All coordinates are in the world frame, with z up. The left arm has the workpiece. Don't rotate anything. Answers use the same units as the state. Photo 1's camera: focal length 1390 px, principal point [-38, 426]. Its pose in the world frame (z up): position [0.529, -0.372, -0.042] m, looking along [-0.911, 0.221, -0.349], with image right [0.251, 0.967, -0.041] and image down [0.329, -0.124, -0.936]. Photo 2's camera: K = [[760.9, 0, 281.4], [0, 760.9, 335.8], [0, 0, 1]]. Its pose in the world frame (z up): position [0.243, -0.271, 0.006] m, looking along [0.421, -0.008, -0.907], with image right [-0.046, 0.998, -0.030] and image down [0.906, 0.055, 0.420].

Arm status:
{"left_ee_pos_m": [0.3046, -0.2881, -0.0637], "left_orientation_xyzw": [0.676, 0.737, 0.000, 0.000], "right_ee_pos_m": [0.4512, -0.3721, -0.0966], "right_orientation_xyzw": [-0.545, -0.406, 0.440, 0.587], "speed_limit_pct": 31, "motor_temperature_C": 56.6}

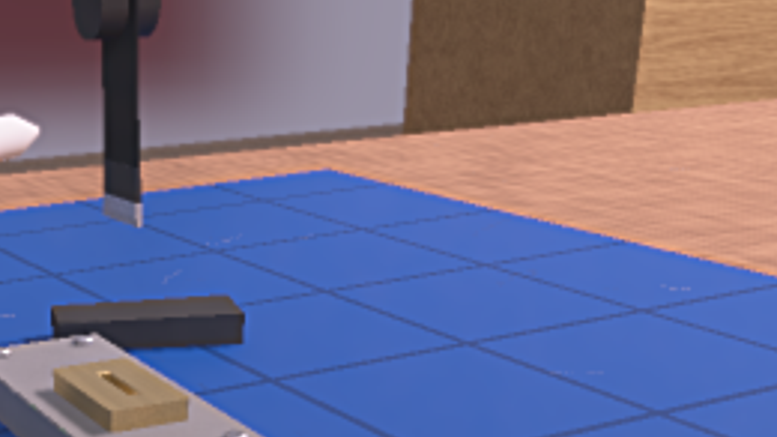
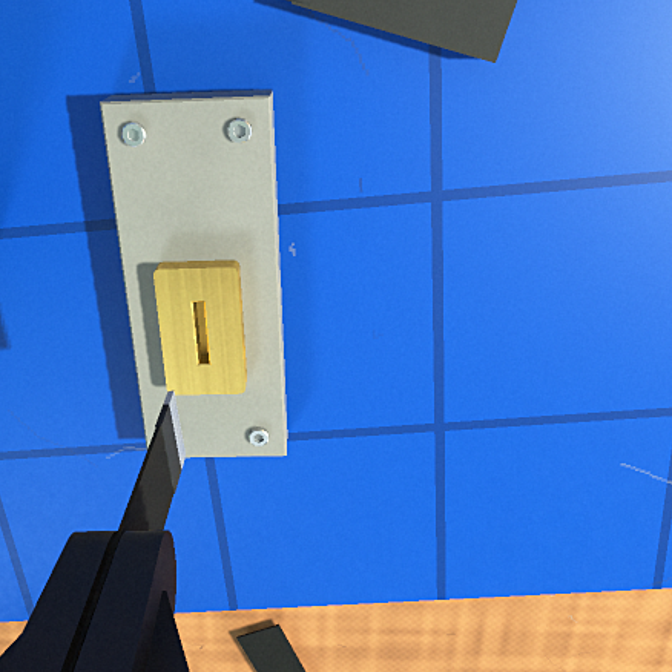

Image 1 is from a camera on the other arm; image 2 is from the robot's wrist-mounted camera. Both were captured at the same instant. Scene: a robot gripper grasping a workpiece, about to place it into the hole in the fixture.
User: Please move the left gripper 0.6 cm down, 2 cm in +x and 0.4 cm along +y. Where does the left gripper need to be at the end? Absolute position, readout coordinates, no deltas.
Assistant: [0.3246, -0.2841, -0.0697]
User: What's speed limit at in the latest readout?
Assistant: 31%
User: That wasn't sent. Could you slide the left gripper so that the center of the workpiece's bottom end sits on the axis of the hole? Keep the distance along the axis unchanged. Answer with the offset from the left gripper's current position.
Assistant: [-0.0015, -0.0001, 0.0000]
